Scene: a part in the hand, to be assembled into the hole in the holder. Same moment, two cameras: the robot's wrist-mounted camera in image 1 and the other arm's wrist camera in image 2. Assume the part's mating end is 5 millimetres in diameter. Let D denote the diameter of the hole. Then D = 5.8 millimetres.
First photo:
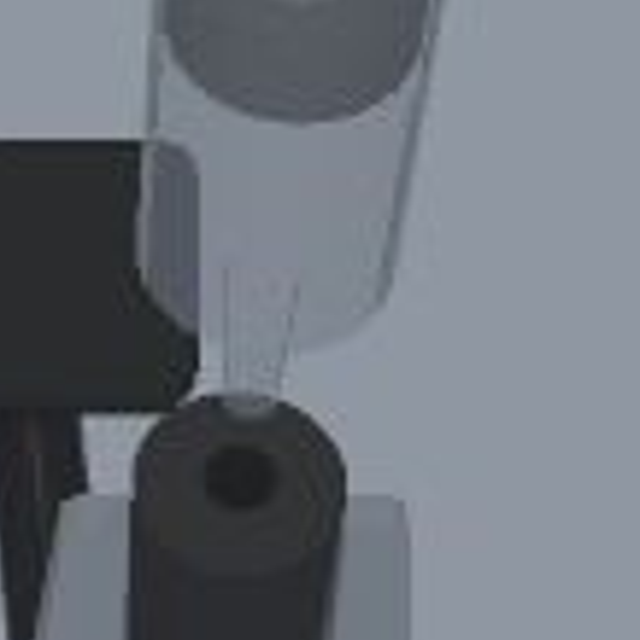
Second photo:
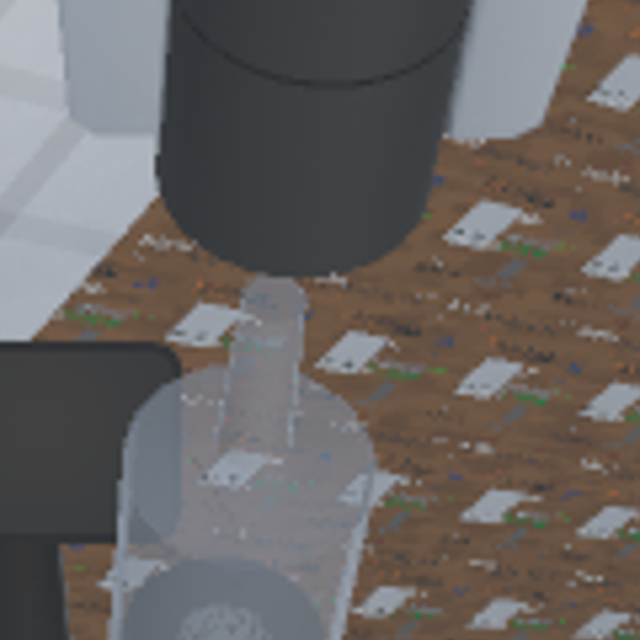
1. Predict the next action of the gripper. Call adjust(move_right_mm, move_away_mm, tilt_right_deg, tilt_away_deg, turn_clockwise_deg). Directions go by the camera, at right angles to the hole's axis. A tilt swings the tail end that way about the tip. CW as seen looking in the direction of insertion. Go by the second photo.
adjust(0.0, 0.0, 0, 0, 0)
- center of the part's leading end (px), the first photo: (249, 395)
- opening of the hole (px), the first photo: (240, 478)
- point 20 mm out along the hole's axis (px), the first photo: (257, 326)
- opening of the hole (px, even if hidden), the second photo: (292, 175)
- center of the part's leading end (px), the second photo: (274, 298)
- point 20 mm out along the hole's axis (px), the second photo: (261, 383)
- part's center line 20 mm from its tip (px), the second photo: (246, 483)
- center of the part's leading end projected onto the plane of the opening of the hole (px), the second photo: (292, 175)
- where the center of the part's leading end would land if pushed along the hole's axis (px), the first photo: (240, 478)
